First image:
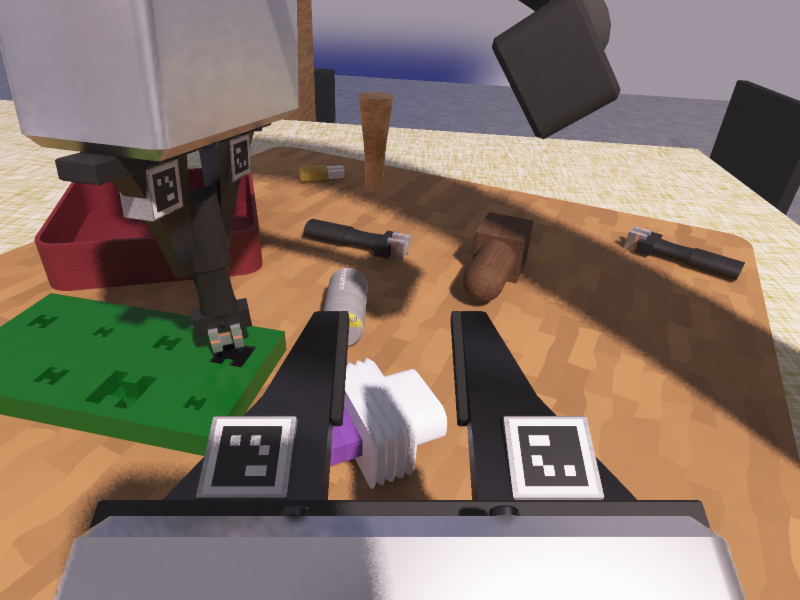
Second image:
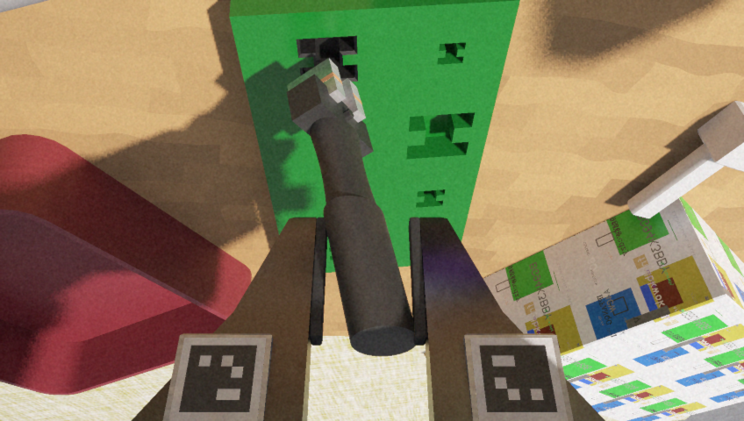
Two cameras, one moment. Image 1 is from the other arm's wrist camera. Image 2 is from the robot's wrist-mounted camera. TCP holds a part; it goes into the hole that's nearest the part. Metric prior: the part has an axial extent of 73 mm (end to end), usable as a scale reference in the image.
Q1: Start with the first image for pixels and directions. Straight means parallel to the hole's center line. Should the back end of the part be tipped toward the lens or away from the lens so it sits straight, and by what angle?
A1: Away from the lens, 6°
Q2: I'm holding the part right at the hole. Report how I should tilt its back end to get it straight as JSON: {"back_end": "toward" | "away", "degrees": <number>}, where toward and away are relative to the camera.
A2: {"back_end": "away", "degrees": 6}
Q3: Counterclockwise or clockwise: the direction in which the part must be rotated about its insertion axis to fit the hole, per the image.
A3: clockwise
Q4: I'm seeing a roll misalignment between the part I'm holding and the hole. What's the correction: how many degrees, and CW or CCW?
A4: 32° CW
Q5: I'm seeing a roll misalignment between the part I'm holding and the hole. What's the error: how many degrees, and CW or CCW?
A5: 32° CCW
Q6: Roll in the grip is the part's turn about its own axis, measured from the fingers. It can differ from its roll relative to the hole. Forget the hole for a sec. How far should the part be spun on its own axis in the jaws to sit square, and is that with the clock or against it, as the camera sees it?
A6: 31 degrees with the clock
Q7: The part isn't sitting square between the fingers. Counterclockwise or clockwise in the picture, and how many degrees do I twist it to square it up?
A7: Clockwise, 31°
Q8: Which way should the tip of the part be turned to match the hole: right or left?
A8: Left
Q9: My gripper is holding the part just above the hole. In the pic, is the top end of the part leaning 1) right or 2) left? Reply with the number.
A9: 2
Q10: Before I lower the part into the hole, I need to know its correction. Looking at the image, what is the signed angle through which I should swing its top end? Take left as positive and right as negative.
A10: -4°
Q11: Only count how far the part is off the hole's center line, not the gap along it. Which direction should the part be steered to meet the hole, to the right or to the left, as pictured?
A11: It should be steered to the right.
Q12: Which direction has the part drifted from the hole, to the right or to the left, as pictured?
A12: It has drifted to the left.
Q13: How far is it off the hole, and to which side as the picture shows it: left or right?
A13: 1.4 mm to the left
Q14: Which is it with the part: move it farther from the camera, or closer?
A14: Move it closer to the camera, 3.3 mm.
